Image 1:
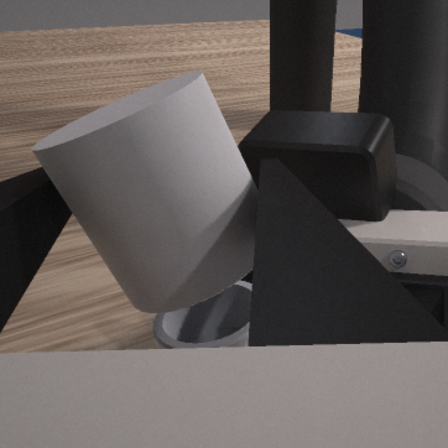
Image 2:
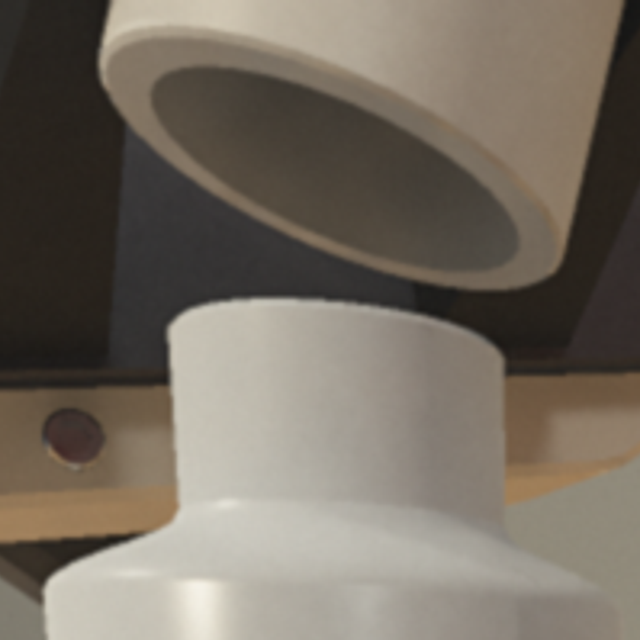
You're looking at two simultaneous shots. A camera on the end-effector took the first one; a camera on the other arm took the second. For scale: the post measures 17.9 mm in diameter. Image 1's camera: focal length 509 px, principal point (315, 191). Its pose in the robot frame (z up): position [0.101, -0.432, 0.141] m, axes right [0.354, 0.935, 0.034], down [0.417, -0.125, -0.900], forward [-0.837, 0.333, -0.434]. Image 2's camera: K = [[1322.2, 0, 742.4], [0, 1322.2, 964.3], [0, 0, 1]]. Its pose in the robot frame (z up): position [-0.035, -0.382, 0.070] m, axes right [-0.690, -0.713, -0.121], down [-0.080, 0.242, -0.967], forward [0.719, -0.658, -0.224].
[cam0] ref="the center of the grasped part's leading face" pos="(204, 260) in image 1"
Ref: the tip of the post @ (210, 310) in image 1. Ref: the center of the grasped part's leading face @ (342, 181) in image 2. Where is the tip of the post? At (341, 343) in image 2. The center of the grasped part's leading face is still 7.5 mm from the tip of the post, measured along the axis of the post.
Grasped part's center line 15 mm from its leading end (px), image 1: (157, 175)
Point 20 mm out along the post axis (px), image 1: (183, 193)
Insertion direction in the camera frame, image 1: [0.11, 0.91, 0.40]
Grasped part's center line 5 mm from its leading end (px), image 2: (364, 85)
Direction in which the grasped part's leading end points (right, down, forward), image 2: [-0.25, 0.96, 0.09]
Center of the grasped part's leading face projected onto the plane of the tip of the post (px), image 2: (348, 333)
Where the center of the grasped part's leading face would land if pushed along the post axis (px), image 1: (213, 301)
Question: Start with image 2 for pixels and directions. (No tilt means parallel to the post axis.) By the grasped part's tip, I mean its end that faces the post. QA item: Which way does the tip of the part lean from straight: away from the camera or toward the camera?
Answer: The tip leans 3° toward the camera.
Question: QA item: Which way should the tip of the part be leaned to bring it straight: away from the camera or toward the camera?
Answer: The tip should be leaned 3° away from the camera.
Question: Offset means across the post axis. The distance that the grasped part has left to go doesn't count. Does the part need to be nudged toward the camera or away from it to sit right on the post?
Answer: Away from it
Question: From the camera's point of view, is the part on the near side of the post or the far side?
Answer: The near side.
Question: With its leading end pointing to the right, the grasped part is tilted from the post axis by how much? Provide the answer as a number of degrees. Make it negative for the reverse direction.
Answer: -15
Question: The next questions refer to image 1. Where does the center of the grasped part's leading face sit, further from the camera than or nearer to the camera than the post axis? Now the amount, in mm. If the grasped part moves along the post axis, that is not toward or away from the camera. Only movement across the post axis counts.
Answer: Further, 2.4 mm
